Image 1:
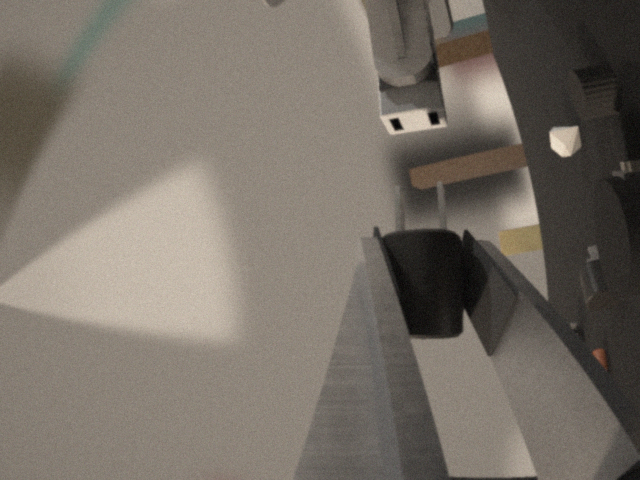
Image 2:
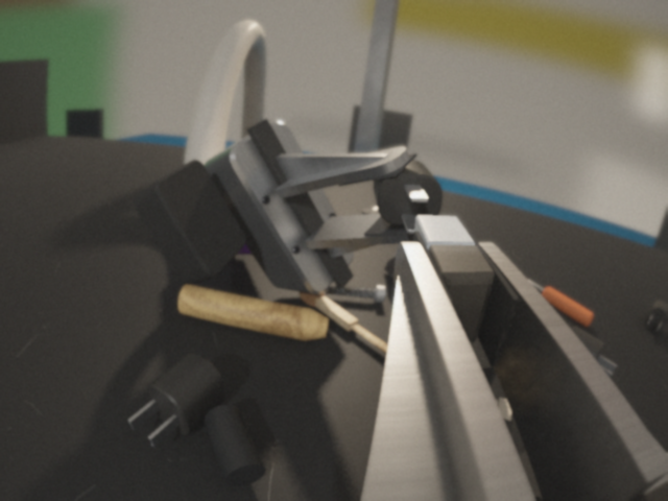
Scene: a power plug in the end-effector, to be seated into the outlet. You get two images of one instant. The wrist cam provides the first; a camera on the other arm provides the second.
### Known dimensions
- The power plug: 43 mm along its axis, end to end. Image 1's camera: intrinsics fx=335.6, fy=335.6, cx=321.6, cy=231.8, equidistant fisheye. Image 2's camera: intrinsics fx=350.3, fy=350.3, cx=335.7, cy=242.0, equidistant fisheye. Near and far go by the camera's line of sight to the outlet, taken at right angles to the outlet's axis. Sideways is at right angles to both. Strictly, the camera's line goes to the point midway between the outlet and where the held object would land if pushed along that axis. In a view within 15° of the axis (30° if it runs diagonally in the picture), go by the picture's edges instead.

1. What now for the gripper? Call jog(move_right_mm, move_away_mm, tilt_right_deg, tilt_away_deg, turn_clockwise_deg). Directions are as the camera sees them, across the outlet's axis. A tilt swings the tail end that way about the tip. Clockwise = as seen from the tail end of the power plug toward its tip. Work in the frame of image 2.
jog(0.2, 0.4, 0, 0, 0)
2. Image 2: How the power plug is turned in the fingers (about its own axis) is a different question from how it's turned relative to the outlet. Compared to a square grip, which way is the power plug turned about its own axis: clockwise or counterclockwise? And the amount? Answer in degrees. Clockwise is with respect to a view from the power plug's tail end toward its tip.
counterclockwise, 27°
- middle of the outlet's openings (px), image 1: x=415, y=121
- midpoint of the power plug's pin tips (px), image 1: x=419, y=187
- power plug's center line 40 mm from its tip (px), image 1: x=422, y=324
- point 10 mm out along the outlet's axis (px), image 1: x=417, y=148
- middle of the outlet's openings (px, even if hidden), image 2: x=432, y=246
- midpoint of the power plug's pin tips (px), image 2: x=417, y=216
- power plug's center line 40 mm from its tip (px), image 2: x=402, y=183
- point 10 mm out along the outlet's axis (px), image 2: x=426, y=232
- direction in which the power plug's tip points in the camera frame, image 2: [-0.03, 0.45, -0.89]
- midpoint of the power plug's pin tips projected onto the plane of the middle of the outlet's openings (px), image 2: x=431, y=245
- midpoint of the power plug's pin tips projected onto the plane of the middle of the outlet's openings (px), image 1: x=414, y=121
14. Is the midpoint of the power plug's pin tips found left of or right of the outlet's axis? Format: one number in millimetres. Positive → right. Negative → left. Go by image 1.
-0.3
